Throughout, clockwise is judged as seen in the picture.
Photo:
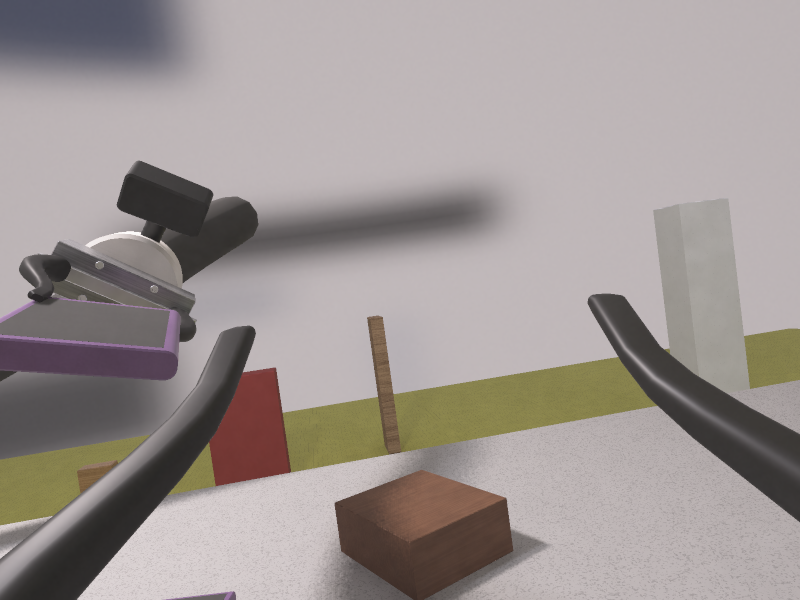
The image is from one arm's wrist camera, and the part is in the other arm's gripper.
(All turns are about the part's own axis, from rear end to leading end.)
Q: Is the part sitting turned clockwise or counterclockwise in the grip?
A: Counterclockwise
